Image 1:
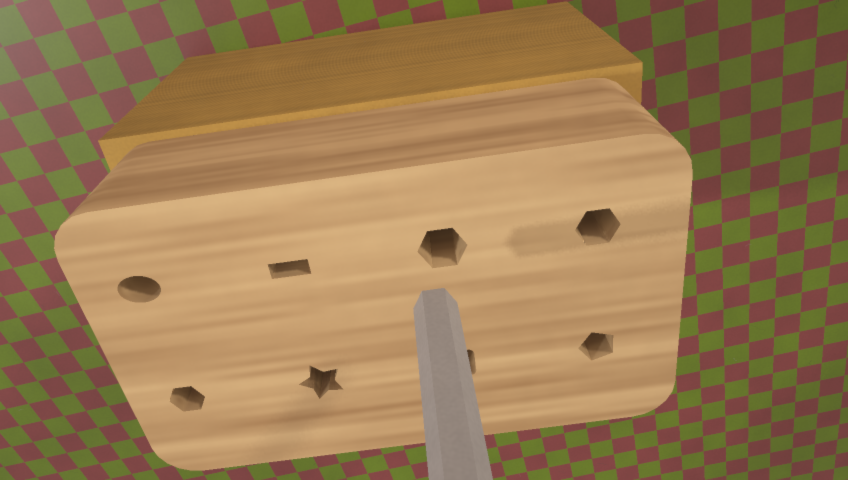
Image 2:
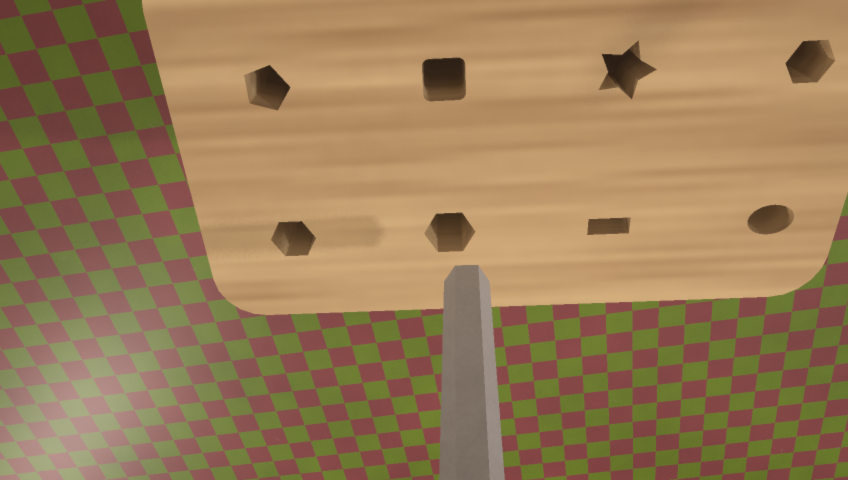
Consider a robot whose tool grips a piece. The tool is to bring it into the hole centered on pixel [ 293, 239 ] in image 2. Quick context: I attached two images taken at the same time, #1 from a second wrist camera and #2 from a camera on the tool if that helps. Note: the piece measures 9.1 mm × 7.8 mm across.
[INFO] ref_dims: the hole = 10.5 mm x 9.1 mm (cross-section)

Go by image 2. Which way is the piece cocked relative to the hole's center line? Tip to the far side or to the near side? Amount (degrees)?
near side, 2°

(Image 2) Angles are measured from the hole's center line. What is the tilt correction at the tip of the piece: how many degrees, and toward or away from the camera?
2° away from the camera

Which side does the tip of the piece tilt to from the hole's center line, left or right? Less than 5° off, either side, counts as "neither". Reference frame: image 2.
neither

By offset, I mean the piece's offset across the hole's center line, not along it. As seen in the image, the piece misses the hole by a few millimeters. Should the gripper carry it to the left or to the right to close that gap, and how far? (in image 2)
To the left, 37.7 mm

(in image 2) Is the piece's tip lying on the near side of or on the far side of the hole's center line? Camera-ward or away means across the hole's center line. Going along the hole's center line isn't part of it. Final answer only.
near side

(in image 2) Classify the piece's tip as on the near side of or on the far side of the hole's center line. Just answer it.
near side
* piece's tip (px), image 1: x=435, y=305
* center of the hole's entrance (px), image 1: x=597, y=227
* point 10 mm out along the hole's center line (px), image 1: x=610, y=249
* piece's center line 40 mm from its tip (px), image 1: x=457, y=455
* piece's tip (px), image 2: x=466, y=281
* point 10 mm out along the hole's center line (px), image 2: x=284, y=262
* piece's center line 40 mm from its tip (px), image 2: x=470, y=443
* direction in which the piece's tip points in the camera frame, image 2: [0.04, -0.54, 0.84]
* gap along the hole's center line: 20.8 mm
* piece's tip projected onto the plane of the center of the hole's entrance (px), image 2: x=462, y=229
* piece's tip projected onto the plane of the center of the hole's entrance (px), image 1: x=430, y=252

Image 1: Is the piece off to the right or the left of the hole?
It's off to the left.
